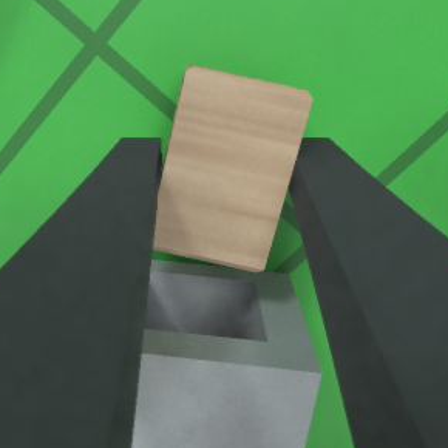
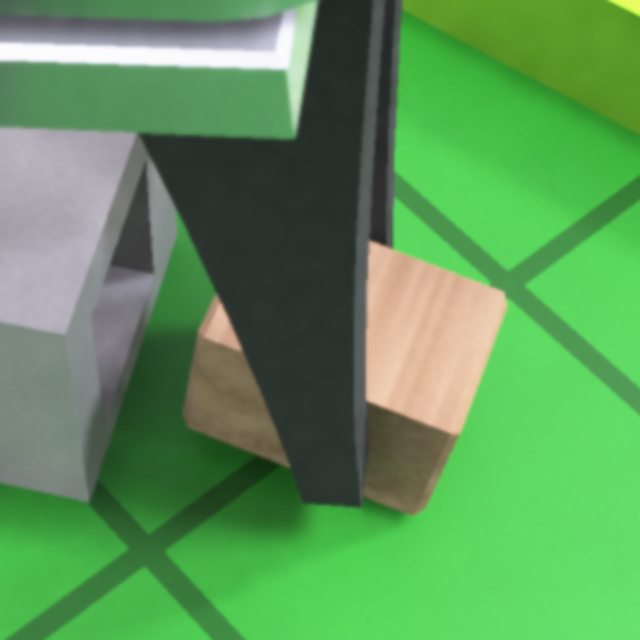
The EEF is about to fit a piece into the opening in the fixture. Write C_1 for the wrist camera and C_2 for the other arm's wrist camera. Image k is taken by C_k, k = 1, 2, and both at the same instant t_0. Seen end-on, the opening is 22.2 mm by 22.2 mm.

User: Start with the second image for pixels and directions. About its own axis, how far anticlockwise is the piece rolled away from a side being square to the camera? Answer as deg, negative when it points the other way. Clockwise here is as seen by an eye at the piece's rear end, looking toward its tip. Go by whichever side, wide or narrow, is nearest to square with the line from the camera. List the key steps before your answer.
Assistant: Across its tip, its midline runs from (190, 373) to (246, 255)
Square to the camera, that would run from (190, 385) to (246, 240)
So it's rolled about 33° clockwise
Answer: -33

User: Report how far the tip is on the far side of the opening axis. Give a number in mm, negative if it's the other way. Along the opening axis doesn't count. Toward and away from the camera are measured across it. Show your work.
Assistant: The second image: tip at (218, 313), opening at (124, 294)
The first image: tip at (201, 245), opening at (200, 302)
Let g be the gap along the axis, d the offset away from the second image's camera, and s the offset downward in the second image
s ≈ 0.0 mm
In the second image it looks 11.0 mm out along the axis: 0.98 g + 0.2 d = 11.0
In the first image it looks -1.2 mm across the axis (right is positive): -0.62 d + 0.78 s = -1.2
Solving: g = 10.8 mm, d = 1.9 mm
Answer: +1.9

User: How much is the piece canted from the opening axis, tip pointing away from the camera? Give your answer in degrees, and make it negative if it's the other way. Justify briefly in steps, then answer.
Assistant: If it were straight, the piece would be seen about 82° from end-on
It's seen about 84° from end-on
Its rear end leans 84 - 82 = 2° further from the camera, so its tip points nearer to the camera
Answer: -2
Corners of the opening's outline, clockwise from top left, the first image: (144, 270), (254, 281), (267, 342), (136, 327)
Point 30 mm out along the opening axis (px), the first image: (222, 145)
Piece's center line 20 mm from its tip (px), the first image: (229, 136)
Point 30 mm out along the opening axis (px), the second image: (381, 346)
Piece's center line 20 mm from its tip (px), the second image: (381, 376)
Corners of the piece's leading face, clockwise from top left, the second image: (255, 210), (237, 296), (182, 412), (198, 331)
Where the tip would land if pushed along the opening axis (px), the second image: (128, 294)
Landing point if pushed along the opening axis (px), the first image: (194, 298)
